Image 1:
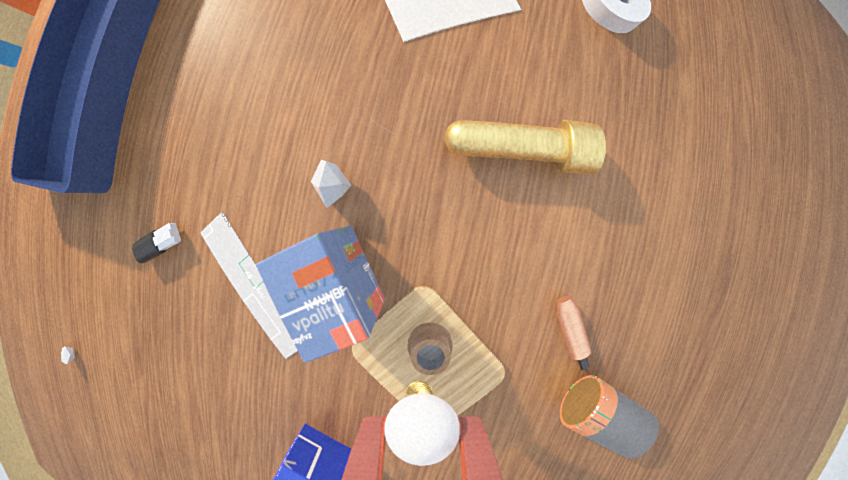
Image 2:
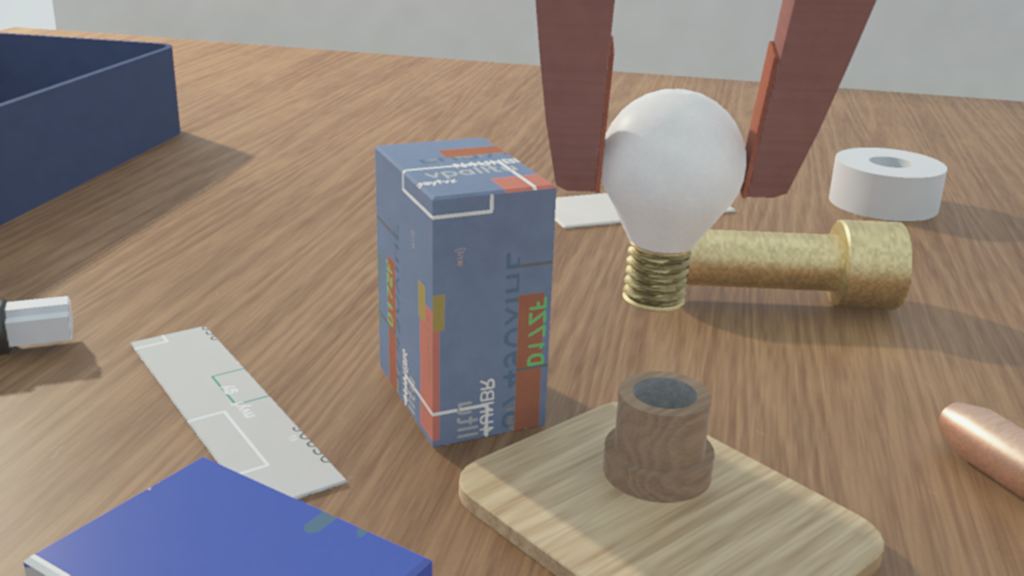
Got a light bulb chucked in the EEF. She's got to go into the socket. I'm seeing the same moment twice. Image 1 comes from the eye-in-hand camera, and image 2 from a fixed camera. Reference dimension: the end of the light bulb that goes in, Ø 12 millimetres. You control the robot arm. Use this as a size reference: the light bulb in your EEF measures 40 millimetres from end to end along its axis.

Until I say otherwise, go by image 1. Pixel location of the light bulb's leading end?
[419, 392]
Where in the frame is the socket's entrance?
[430, 357]
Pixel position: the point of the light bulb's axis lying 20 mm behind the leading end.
[421, 418]
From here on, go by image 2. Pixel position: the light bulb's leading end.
[652, 300]
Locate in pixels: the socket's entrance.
[664, 392]
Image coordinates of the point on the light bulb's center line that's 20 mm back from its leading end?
[666, 200]
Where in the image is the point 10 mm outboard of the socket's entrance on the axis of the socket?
[669, 348]
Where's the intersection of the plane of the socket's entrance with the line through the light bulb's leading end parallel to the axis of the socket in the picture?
[643, 406]
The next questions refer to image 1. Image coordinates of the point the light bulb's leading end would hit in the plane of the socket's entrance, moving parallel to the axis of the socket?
[419, 368]
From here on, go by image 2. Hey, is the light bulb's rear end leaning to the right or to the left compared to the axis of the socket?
right
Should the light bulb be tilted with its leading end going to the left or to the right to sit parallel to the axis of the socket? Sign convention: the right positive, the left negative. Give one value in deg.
+3
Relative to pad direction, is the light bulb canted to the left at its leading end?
yes
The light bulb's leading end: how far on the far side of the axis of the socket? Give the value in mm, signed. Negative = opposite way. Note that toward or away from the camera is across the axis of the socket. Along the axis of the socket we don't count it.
-6.7
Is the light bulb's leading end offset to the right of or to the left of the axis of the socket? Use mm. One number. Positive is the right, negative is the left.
-4.0
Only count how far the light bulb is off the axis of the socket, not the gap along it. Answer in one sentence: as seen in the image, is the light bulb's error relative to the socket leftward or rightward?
Its error is leftward.
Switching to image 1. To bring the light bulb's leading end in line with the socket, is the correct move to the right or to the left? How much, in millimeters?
5.1 mm right
